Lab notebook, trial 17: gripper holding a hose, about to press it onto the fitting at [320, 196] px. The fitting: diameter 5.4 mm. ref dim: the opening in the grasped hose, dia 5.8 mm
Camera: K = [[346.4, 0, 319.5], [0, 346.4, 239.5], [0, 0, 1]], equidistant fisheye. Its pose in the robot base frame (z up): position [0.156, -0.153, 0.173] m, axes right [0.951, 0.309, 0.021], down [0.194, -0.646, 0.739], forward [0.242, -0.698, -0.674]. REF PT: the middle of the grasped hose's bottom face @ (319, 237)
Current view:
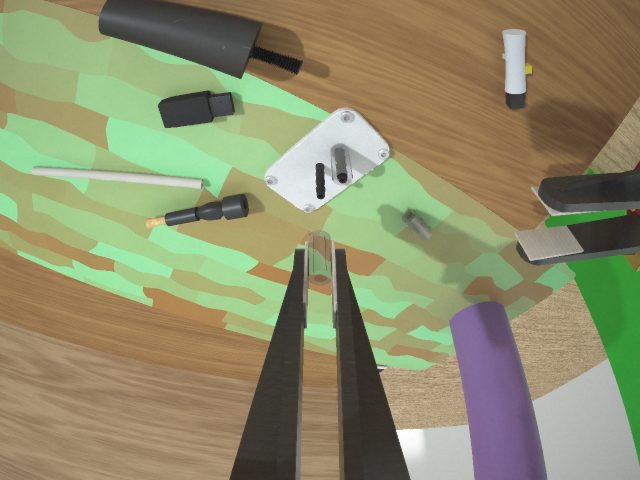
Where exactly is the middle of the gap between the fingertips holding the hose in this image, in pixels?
(320, 255)
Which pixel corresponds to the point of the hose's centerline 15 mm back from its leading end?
(319, 261)
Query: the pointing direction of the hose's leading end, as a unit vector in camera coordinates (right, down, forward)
[-0.02, -0.74, 0.67]
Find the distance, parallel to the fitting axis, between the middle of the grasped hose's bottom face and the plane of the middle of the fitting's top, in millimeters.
24.3 mm
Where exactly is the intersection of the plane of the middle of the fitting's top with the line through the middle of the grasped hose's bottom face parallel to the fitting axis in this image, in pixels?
(318, 204)
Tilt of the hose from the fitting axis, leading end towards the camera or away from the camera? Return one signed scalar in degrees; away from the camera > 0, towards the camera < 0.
0
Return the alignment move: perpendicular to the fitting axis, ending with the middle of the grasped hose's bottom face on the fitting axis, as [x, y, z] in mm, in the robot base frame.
[-0.5, 6.0, 0.0]
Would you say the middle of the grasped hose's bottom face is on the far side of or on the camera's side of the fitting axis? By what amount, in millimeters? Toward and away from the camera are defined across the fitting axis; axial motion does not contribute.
5.8 mm to the far side
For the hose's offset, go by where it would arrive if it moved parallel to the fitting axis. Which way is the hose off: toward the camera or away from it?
Away from the camera, 5.8 mm.
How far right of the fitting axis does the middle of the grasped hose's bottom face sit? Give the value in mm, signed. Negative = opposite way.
-1.5
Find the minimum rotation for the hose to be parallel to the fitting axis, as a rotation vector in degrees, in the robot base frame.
[0, 0, 0]
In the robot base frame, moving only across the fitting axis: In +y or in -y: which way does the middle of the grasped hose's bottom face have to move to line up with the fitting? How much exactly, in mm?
6.0 mm +y
